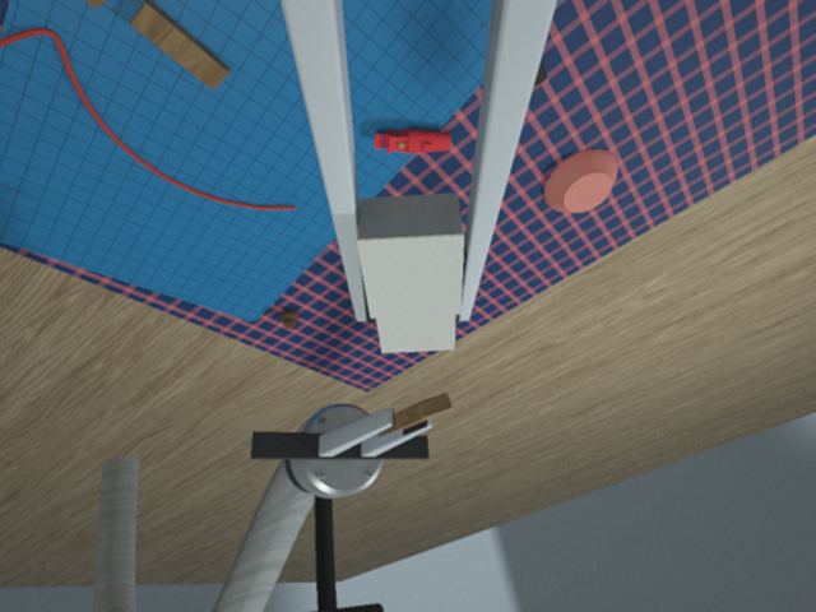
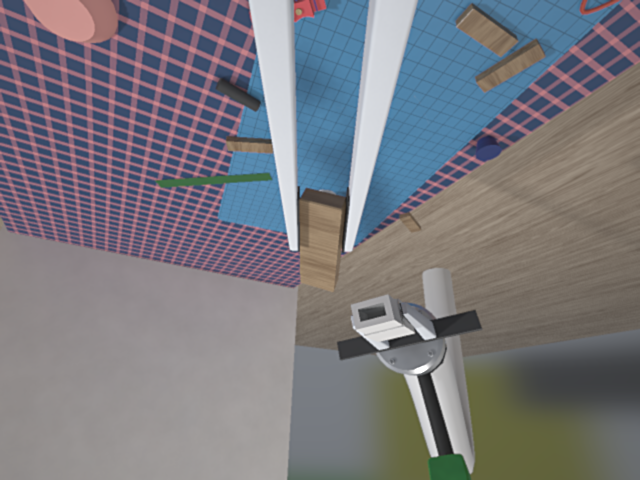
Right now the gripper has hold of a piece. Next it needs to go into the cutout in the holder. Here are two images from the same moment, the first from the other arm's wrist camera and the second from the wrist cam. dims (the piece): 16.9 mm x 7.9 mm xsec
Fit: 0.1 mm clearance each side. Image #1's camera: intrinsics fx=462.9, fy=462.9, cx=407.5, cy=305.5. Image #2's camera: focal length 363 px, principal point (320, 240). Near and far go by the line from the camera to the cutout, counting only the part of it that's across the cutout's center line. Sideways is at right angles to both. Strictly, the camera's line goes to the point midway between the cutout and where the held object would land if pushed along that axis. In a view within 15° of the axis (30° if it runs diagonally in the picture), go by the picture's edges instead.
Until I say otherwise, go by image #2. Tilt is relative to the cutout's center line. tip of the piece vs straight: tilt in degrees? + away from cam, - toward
+11°
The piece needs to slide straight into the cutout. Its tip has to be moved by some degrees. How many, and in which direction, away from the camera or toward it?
11 degrees, toward the camera.
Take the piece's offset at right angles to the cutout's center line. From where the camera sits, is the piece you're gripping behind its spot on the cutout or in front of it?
Behind
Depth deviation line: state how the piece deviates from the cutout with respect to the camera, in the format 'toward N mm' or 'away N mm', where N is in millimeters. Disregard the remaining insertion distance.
away 8.6 mm
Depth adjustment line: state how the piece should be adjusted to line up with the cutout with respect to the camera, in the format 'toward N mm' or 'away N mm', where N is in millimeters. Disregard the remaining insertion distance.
toward 8.6 mm
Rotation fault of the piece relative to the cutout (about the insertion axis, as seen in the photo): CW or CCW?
CW
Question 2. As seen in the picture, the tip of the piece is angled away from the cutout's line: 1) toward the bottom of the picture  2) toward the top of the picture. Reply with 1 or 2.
1
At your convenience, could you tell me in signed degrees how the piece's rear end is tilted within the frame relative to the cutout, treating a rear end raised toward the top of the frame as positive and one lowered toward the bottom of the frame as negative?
+31°
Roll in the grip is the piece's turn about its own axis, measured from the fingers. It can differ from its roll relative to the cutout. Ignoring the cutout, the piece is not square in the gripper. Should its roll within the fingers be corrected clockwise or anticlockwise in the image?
Anticlockwise
